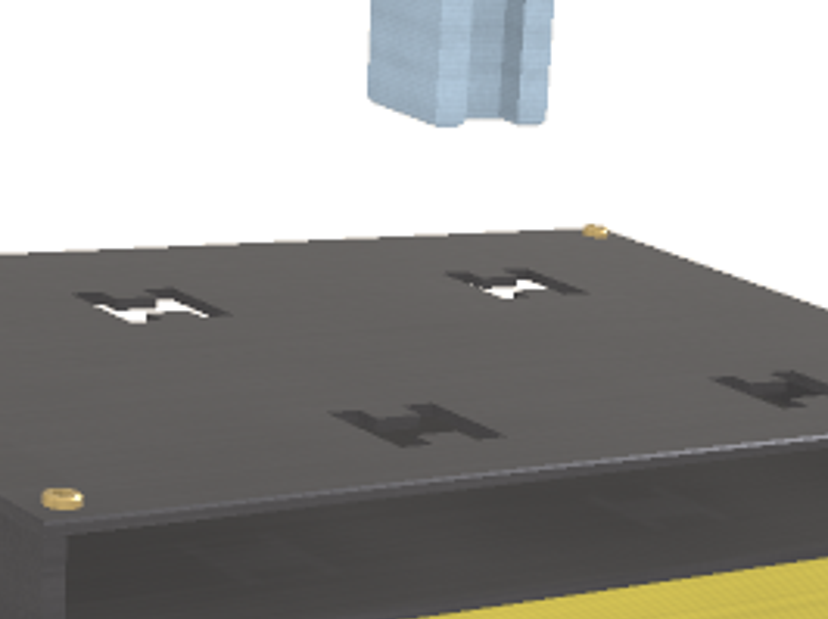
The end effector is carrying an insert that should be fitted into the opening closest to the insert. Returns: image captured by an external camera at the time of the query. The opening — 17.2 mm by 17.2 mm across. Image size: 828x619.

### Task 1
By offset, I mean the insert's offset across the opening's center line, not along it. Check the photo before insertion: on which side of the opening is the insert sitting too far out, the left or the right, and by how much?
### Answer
The right, 2.2 mm
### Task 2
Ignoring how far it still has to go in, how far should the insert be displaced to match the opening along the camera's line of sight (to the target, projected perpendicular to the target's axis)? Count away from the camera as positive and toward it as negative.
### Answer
+3.3 mm
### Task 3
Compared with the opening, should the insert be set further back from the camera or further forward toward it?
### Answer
Further back
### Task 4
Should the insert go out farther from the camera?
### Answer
Yes
